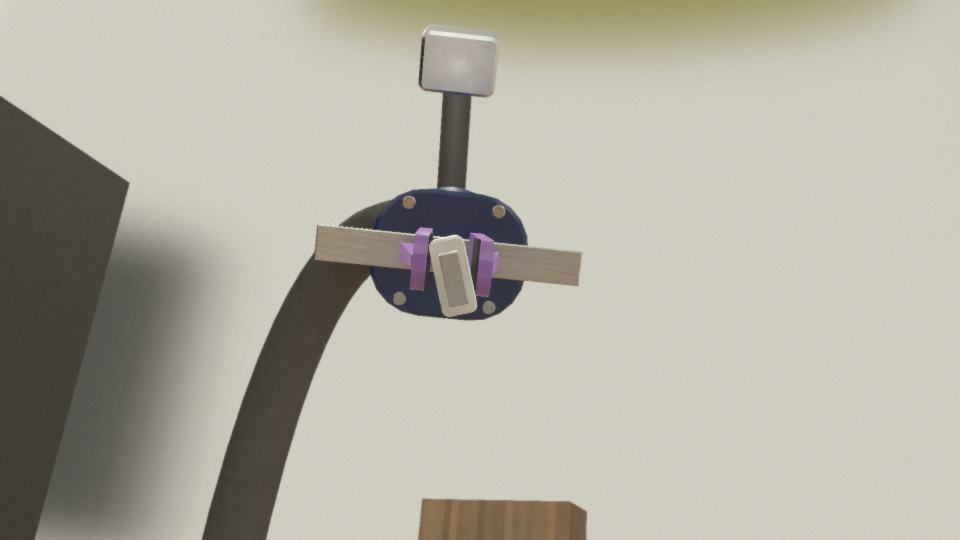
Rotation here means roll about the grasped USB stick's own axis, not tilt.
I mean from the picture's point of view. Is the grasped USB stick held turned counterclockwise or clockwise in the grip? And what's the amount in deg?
counterclockwise, 18 deg
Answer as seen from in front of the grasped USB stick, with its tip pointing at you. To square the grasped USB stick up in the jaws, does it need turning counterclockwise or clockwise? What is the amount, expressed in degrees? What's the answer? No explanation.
clockwise, 18 deg
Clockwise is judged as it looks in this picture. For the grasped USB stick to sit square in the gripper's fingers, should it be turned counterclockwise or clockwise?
clockwise
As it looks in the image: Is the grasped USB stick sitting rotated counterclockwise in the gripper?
yes
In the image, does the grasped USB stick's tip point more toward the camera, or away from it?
toward
